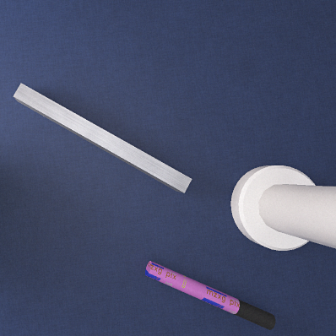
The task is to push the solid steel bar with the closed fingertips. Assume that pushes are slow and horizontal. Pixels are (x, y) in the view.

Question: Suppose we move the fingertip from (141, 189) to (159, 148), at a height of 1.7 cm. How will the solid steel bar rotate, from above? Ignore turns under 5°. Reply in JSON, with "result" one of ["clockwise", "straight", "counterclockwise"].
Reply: {"result": "counterclockwise"}
